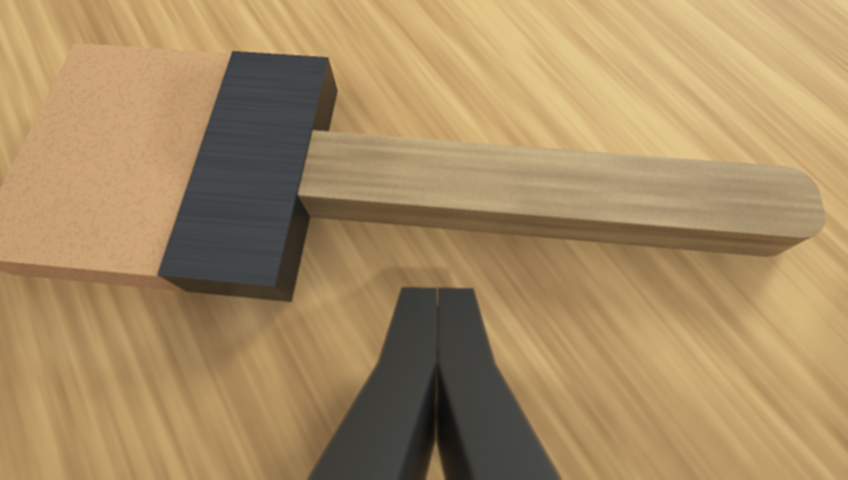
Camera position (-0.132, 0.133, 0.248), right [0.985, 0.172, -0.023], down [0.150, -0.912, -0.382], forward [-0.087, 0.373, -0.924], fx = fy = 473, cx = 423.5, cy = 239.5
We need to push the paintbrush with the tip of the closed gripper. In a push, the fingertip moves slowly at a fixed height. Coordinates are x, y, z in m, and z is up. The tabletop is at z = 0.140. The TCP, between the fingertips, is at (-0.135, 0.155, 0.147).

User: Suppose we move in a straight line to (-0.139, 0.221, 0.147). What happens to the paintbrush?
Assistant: It slides, and turns counterclockwise by about 30° (seen from above).
